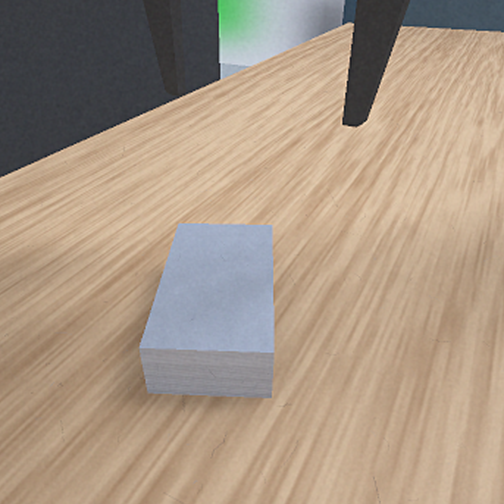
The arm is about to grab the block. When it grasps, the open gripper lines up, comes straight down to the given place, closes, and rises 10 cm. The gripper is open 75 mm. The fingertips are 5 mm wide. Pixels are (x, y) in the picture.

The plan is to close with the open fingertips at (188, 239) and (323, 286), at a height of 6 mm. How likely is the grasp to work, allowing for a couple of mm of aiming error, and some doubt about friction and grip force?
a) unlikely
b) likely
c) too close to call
a
